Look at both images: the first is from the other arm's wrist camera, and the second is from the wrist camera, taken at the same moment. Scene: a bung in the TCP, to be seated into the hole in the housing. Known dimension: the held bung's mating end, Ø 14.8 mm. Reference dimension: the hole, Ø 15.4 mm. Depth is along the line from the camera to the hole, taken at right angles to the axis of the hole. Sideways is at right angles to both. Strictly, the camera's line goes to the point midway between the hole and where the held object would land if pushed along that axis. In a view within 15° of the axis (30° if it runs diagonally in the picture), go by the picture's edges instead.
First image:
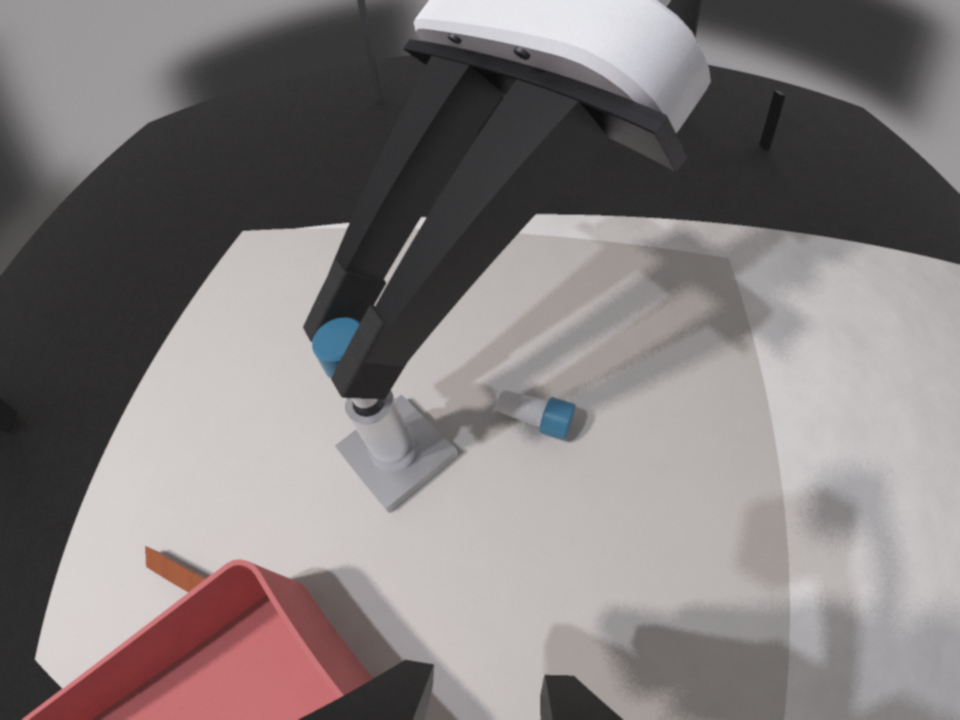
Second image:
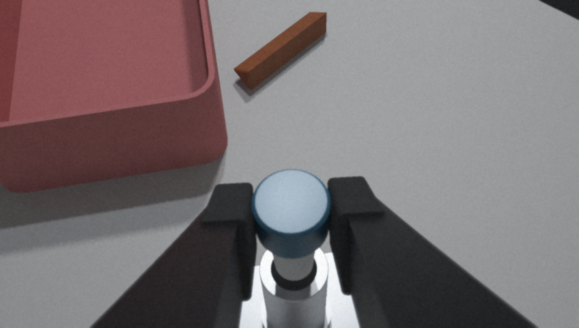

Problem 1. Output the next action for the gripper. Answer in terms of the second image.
It's lined up and straight, so slide it straight in.
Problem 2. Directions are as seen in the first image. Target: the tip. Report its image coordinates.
[365, 396]
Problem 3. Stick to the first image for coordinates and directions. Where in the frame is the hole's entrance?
[368, 401]
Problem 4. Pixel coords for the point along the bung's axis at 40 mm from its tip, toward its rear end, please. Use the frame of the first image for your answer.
[337, 337]
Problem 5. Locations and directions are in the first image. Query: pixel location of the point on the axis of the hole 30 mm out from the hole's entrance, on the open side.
[348, 361]
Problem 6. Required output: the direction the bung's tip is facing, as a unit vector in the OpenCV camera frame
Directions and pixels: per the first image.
[0.06, 0.60, 0.80]
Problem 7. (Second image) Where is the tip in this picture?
[294, 262]
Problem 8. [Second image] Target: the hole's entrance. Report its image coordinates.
[293, 268]
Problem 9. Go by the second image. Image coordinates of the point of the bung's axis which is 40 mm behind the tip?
[291, 200]
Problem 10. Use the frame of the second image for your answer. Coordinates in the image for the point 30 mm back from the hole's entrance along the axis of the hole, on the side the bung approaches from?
[291, 225]
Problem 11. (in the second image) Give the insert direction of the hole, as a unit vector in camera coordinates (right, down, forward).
[0.03, 0.55, 0.84]
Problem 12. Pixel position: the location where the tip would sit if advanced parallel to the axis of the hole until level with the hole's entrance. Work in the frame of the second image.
[294, 268]
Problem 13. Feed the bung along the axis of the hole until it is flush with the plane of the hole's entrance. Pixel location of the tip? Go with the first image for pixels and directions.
[368, 401]
